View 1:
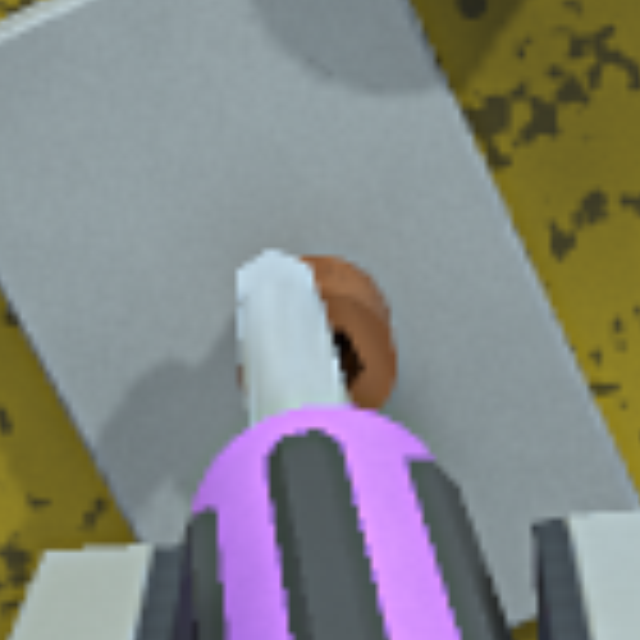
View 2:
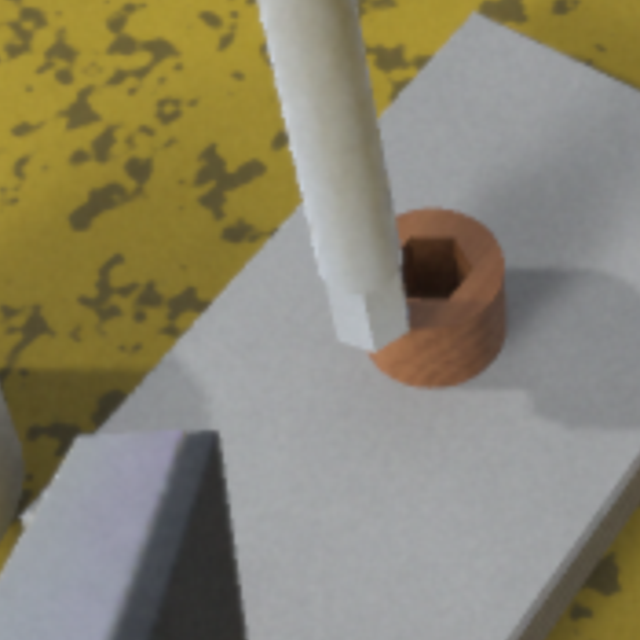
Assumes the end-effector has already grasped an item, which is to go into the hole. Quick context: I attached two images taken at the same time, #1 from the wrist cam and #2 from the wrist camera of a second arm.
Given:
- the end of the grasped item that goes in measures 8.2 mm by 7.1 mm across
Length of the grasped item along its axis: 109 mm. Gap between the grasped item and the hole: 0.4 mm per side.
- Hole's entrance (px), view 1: [318, 365]
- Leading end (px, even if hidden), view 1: [274, 287]
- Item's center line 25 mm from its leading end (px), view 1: [292, 376]
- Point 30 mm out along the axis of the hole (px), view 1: [325, 492]
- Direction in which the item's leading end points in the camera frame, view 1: [-0.11, -0.28, 0.95]
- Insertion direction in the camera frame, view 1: [-0.06, -0.30, 0.95]
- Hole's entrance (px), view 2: [429, 267]
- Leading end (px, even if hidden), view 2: [372, 322]
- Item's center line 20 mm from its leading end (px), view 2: [346, 194]
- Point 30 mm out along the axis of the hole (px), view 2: [412, 77]
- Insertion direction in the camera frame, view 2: [-0.01, 0.65, 0.76]
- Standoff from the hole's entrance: 2 mm
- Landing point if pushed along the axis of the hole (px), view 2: [374, 334]
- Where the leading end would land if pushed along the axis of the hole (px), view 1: [274, 279]
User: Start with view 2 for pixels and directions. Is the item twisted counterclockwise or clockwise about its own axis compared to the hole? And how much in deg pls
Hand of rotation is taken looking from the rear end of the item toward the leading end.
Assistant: 20° clockwise
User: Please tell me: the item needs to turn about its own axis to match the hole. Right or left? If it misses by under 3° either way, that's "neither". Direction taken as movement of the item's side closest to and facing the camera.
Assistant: Right
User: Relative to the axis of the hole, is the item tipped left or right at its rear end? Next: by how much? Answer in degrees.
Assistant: 3° left
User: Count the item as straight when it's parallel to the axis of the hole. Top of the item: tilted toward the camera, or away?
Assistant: Away
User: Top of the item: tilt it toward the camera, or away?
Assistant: Toward
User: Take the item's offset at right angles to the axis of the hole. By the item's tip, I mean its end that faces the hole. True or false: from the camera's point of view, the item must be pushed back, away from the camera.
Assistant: True
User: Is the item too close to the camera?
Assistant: Yes.
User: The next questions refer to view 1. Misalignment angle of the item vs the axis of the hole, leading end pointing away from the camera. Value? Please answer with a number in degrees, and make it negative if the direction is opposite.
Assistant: +1
